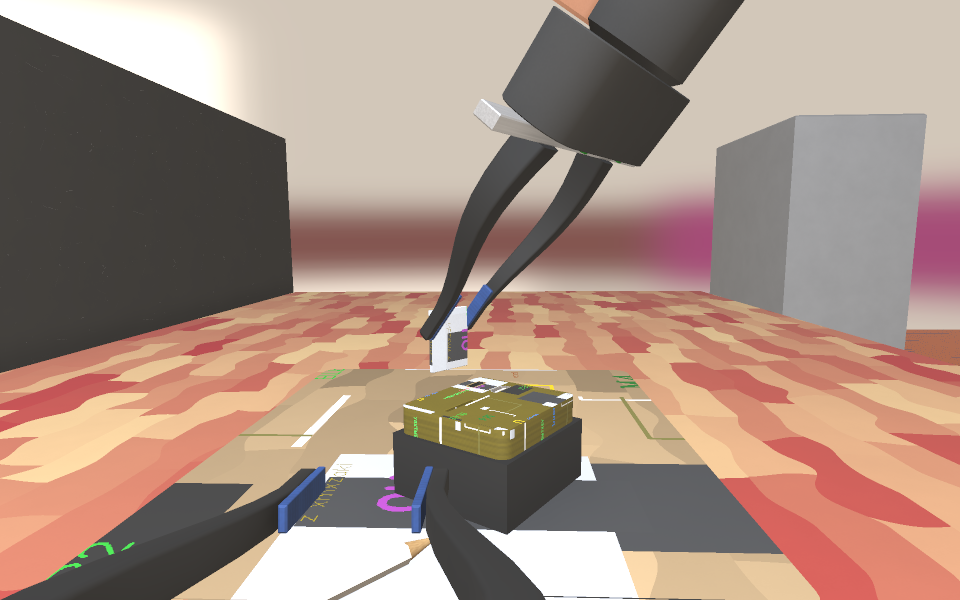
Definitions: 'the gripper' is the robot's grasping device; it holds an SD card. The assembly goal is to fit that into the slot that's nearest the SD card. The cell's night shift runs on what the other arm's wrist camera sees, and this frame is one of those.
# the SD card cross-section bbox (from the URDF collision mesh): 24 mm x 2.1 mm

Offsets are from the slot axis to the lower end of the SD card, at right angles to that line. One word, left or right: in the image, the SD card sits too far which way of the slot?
left
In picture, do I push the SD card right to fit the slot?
Yes
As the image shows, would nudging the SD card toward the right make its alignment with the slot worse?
No
